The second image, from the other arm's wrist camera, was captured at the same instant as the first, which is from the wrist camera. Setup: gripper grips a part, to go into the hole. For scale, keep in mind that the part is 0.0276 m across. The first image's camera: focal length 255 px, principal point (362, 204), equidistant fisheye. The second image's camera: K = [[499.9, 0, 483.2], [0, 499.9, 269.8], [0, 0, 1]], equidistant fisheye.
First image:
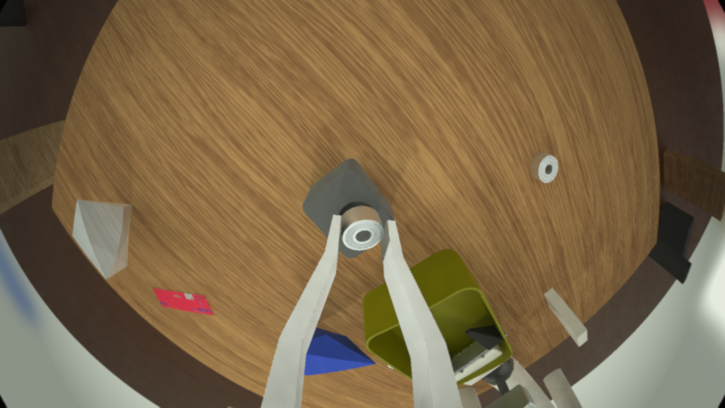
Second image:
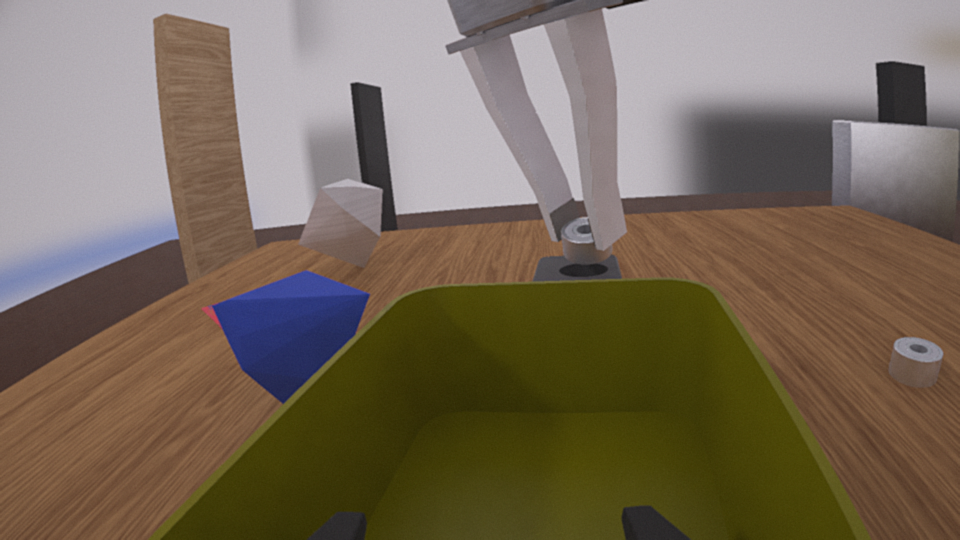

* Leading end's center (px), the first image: (359, 221)
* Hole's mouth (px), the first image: (357, 219)
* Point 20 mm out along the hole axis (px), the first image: (358, 232)
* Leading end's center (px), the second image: (587, 250)
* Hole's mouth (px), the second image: (583, 269)
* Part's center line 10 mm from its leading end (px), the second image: (586, 235)
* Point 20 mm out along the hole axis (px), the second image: (582, 234)
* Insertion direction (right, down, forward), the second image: [0.09, 0.96, 0.27]
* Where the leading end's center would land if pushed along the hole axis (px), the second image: (588, 268)
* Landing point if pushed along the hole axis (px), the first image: (359, 215)
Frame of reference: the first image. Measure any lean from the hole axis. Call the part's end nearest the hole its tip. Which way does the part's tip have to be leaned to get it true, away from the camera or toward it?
Away
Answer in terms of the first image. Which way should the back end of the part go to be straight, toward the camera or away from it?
Toward the camera, by 16°.
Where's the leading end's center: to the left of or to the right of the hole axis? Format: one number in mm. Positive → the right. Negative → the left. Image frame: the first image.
1
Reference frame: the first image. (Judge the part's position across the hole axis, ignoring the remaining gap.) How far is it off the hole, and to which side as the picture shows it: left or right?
1 mm to the right
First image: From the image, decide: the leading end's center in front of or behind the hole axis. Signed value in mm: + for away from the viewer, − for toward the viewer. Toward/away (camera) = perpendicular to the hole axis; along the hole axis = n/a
-3
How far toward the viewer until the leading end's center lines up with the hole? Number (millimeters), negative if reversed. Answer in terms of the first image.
-3
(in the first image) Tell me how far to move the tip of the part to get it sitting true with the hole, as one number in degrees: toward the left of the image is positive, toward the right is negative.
-8°
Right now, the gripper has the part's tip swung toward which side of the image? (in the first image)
Left
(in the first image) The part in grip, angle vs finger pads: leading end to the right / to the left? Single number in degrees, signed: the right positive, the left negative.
-11
